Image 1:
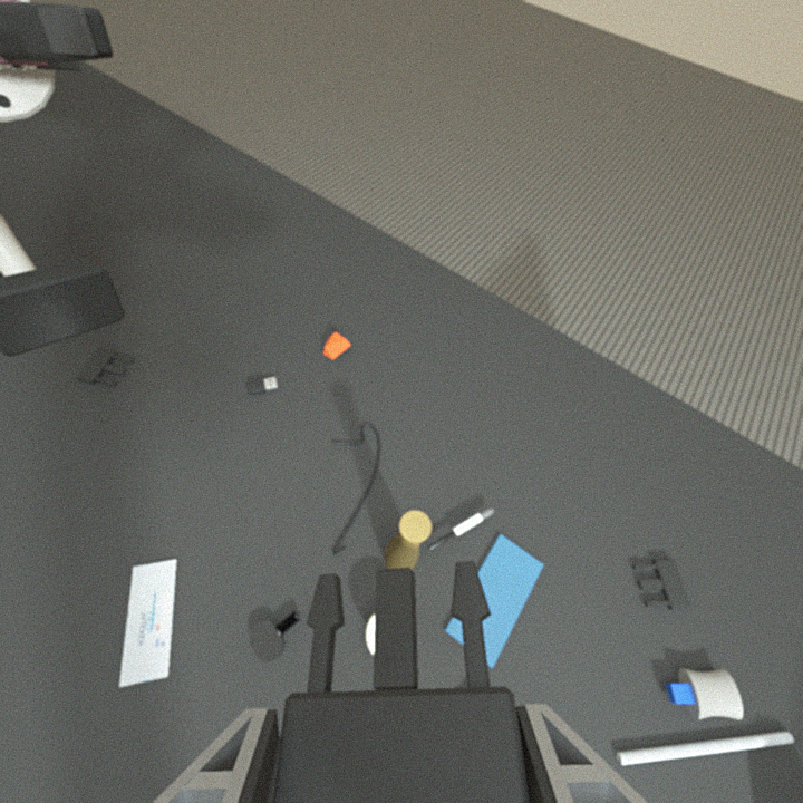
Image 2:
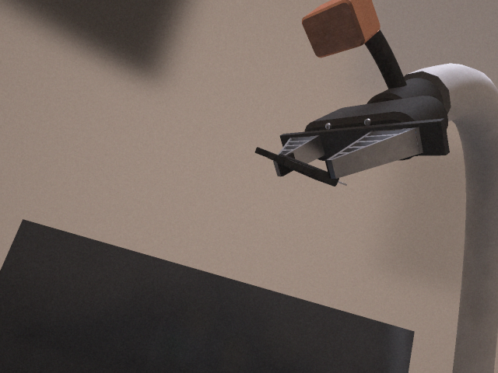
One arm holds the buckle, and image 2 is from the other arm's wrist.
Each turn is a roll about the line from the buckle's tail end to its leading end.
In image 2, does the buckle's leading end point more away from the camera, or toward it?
Toward

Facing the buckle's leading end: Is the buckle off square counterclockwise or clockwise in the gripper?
Clockwise

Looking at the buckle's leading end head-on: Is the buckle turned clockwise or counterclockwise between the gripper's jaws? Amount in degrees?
Clockwise, 15°

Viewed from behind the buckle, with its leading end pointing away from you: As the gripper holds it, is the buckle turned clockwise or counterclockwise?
Counterclockwise

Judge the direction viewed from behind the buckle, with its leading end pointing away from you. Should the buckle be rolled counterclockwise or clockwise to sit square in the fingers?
Clockwise
